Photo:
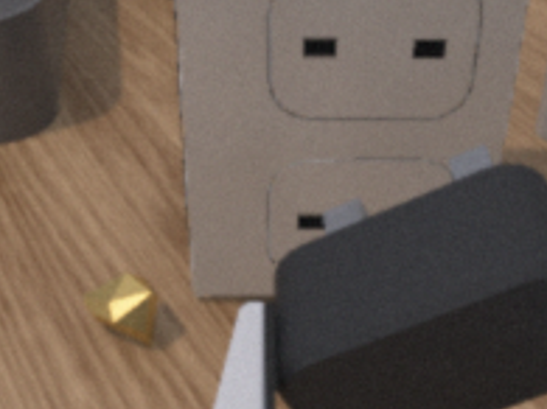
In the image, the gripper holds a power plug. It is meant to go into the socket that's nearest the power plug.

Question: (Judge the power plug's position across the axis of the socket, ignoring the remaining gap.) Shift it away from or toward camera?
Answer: Toward
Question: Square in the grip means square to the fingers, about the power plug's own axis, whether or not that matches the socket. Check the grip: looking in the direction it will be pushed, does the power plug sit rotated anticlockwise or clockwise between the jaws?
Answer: It sits rotated anticlockwise between the jaws.
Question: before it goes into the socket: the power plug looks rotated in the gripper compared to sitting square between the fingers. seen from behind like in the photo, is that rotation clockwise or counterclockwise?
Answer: counterclockwise
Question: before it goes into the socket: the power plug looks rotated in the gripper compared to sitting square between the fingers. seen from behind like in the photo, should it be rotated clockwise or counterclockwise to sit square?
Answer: clockwise
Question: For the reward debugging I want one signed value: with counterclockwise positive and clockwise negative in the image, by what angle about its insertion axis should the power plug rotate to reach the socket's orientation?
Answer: -29°
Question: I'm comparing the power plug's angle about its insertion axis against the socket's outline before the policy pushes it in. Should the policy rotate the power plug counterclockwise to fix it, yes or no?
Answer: No.
